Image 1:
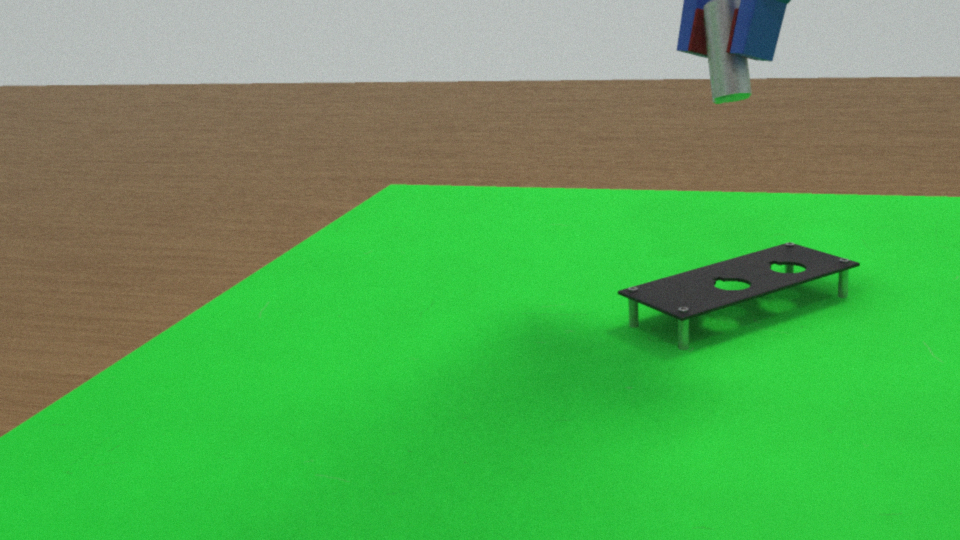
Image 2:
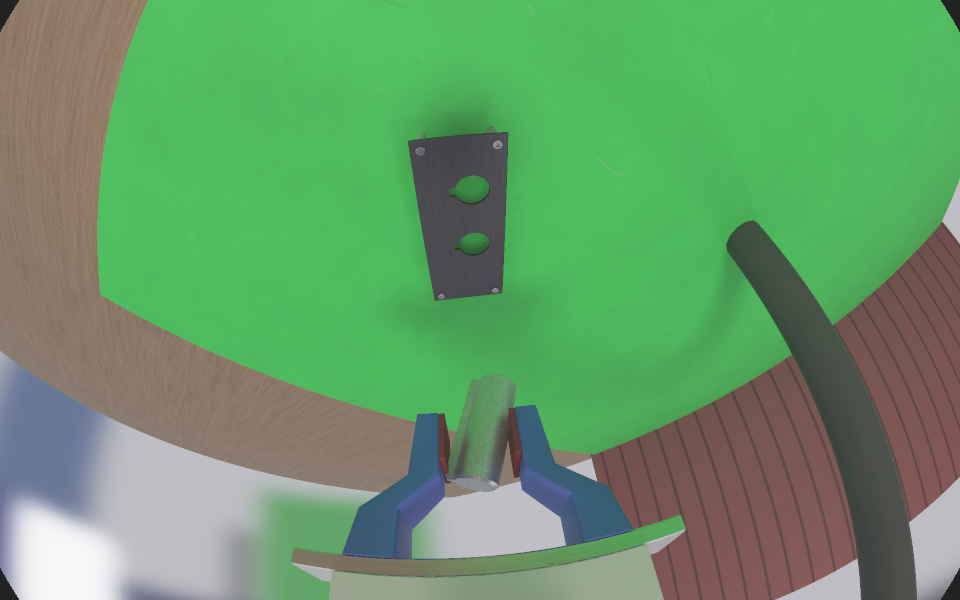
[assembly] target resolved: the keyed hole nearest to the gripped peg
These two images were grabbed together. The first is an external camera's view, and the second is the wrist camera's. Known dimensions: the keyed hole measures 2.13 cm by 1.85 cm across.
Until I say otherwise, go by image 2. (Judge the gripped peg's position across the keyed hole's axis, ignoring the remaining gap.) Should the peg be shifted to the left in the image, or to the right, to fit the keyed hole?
It should be shifted to the right.
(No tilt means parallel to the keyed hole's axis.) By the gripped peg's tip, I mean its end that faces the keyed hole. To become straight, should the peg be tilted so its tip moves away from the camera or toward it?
It should be tilted so its tip moves toward the camera.
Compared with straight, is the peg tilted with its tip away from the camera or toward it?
It's tilted with its tip away from the camera.
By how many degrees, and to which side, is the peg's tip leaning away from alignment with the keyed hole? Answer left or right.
18 degrees, right
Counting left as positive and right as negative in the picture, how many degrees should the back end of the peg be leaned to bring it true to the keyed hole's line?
-18°
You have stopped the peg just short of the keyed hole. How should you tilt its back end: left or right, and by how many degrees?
Right, 18°
